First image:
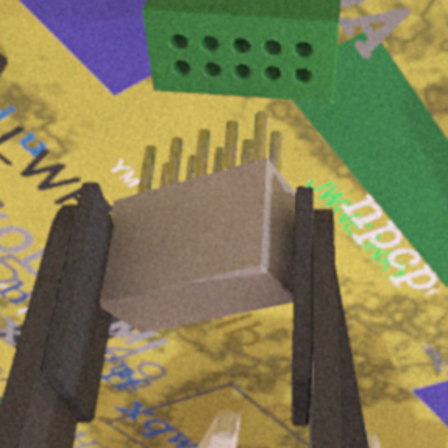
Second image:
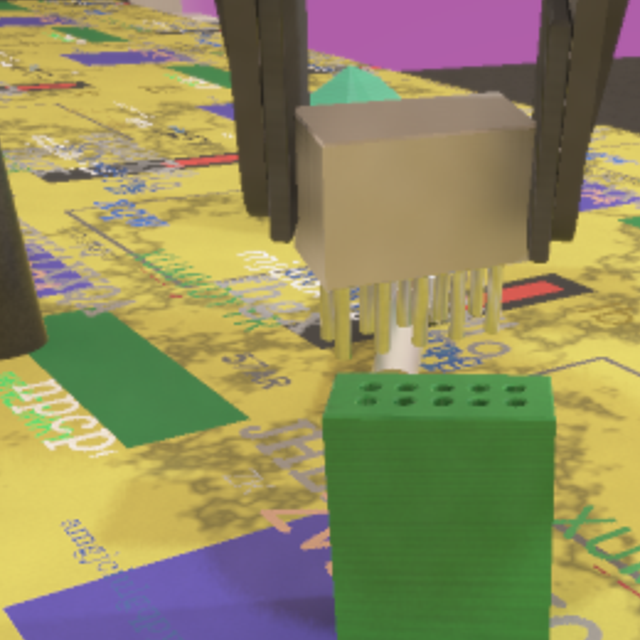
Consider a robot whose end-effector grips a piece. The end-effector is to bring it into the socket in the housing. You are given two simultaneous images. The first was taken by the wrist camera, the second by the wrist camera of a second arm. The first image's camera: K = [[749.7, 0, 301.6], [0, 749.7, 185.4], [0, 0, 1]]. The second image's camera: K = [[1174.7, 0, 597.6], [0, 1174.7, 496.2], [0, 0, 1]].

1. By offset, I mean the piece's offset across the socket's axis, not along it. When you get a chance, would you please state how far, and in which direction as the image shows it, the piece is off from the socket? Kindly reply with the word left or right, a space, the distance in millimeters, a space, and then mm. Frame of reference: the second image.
left 3.8 mm
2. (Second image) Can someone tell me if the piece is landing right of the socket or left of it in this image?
It's landing left of it.
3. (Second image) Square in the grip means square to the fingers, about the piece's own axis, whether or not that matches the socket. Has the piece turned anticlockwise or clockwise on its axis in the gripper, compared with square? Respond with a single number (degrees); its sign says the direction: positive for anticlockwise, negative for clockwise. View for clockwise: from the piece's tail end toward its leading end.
+26
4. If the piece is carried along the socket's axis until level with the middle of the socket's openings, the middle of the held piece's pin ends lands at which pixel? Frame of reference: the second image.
(414, 416)
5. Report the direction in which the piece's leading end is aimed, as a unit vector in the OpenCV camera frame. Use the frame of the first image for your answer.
[0.01, -0.82, 0.57]
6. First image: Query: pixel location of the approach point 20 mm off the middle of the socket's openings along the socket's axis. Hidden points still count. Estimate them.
(223, 138)
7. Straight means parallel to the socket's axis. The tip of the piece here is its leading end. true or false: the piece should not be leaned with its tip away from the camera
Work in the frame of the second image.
true
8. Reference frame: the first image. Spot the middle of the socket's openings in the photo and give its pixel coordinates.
(241, 59)
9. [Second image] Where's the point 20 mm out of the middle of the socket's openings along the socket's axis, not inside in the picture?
(439, 253)
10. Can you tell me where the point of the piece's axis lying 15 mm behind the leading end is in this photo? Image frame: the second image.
(414, 226)
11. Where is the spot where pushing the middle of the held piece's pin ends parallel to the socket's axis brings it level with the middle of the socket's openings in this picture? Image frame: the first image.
(223, 97)
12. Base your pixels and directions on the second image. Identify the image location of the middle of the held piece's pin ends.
(411, 333)
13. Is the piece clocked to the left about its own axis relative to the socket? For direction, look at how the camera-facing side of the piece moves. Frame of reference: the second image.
no
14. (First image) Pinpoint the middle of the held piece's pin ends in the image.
(212, 141)
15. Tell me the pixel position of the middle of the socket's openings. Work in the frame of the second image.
(442, 394)
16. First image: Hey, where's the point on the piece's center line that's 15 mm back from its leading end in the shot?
(204, 220)
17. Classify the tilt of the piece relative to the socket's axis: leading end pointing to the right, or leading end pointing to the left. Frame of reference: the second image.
left
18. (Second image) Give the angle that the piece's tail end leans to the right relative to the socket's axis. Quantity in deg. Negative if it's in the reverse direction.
+3
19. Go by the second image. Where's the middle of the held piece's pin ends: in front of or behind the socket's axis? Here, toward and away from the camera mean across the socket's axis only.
in front
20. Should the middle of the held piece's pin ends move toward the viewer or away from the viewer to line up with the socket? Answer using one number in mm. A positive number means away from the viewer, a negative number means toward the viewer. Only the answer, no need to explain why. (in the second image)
+7.8
